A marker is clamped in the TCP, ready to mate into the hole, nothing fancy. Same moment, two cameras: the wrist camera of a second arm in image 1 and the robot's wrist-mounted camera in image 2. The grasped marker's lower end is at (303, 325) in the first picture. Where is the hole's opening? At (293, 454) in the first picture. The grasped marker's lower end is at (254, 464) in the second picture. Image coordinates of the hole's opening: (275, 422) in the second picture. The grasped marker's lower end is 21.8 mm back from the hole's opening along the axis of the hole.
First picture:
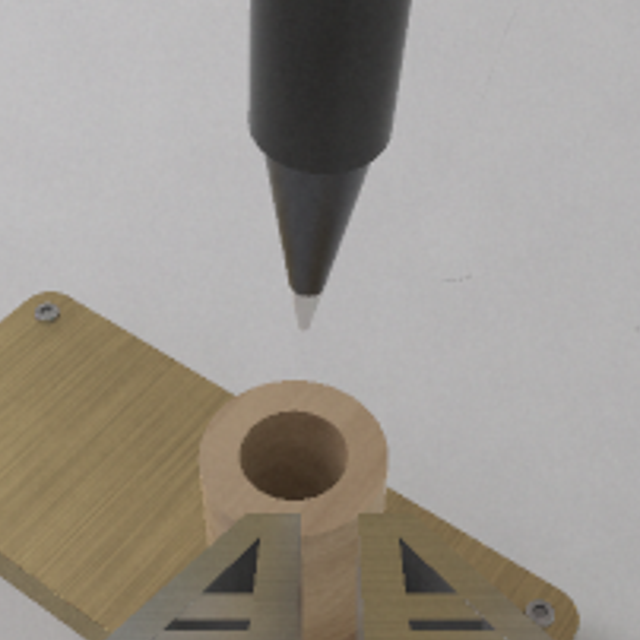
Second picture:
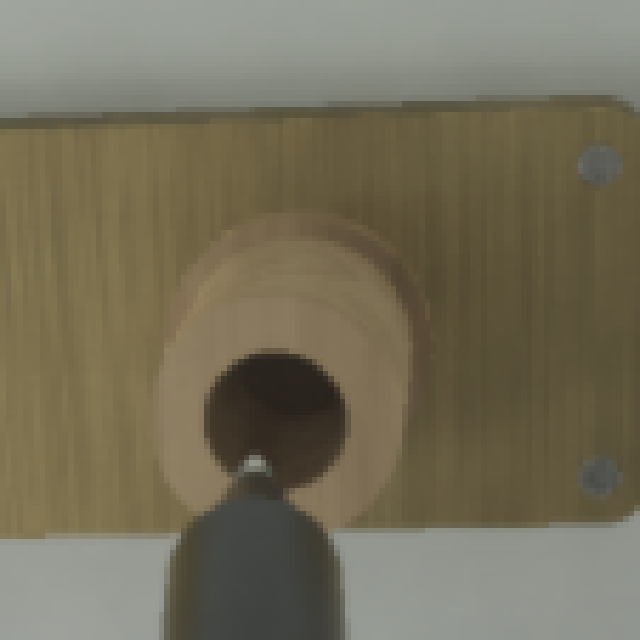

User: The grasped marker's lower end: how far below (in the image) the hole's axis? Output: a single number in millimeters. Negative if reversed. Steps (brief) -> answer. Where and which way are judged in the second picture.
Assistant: Leading end at (254, 464), hole at (275, 422)
Gap along the axis ≈ 21.8 mm
Pushed straight in, it lands at (274, 401)
Its miss has a component of 20.3 px up in the image
Scale that way ≈ 10.76 px/mm
Offset = 20.3 / 10.76 = 1.9 mm
Answer: -1.9

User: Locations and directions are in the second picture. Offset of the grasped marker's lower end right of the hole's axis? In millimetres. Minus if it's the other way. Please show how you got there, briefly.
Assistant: Leading end at (254, 464), hole at (275, 422)
Gap along the axis ≈ 21.8 mm
Pushed straight in, it lands at (274, 401)
Its miss has a component of 0.9 px left
Scale that way ≈ 11.08 px/mm
Offset = 0.9 / 11.08 = 0.1 mm
Answer: -0.1

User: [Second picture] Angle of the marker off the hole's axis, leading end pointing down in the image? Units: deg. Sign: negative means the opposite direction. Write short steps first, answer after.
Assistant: Leading end at (254, 464)
30 mm back along its center line: (254, 583)
If it were straight, that would be at (219, 572)
The difference has a component of 10.6 px down in the image
At about 13.23 px/mm, that's 10.6 / 13.23 = 0.8 mm
Its rear end leans asin(0.8 / 30) = 2° that way, so its leading end points up in the image
Answer: -2

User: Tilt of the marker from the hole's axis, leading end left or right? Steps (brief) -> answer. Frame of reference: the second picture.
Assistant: Leading end at (254, 464)
30 mm back along its center line: (254, 583)
If it were straight, that would be at (219, 572)
The difference has a component of 34.6 px right
At about 13.92 px/mm, that's 34.6 / 13.92 = 2.5 mm
Its rear end leans asin(2.5 / 30) = 5° that way, so its leading end points left
Answer: Left

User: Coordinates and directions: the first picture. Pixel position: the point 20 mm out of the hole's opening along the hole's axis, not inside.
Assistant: (293, 347)

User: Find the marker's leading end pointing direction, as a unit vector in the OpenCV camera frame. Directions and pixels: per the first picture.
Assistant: [-0.07, 0.59, 0.81]

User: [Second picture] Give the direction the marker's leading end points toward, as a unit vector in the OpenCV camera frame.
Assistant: [0.00, -0.38, 0.93]

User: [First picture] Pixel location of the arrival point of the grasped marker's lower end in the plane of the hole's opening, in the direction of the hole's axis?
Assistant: (303, 444)

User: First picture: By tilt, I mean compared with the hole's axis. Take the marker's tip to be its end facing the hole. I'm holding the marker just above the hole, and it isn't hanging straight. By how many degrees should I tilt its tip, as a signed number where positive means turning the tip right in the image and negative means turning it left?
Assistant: 3°

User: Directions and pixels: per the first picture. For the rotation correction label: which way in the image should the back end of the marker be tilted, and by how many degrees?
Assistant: Left, 3°
